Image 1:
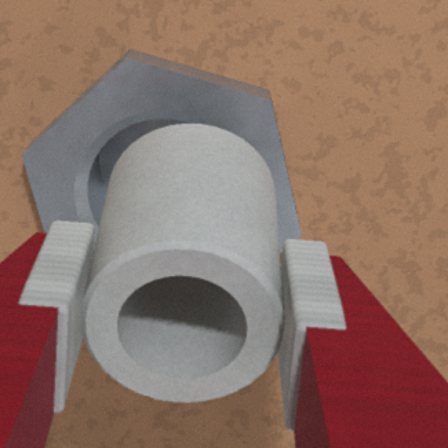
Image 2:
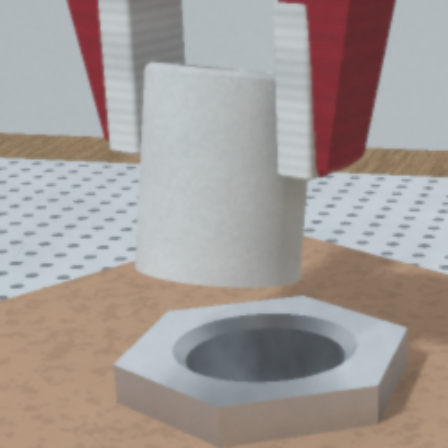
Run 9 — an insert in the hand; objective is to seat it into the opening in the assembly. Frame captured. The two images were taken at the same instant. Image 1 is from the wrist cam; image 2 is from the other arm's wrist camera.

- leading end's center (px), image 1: (191, 197)
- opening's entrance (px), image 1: (163, 195)
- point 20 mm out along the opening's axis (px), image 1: (156, 244)
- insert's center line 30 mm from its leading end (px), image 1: (182, 324)
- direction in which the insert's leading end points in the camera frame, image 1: [0.02, -0.44, 0.90]
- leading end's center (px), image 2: (218, 272)
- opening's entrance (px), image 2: (265, 345)
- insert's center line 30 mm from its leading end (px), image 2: (230, 75)
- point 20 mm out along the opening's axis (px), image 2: (260, 226)
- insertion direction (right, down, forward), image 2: [0.01, 0.92, 0.38]
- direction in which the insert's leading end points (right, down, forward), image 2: [-0.09, 0.97, 0.22]
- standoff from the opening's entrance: 13.3 mm
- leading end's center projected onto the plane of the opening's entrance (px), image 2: (222, 351)
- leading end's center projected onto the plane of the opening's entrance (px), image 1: (193, 168)
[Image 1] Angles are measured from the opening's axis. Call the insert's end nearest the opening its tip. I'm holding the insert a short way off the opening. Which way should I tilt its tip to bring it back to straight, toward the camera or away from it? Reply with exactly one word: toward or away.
away
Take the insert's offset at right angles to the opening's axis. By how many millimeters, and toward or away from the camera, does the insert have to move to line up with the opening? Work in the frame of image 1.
5.3 mm away from the camera.
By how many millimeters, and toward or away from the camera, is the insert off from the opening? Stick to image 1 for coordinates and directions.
5.3 mm toward the camera.
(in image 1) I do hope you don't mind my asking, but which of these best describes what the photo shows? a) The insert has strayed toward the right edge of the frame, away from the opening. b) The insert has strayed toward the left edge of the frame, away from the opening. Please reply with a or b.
a
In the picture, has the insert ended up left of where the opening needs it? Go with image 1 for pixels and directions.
No
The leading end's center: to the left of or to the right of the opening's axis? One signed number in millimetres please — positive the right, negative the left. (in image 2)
-6.8
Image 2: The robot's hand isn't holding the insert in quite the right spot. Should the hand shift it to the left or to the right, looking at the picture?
It should shift it to the right.
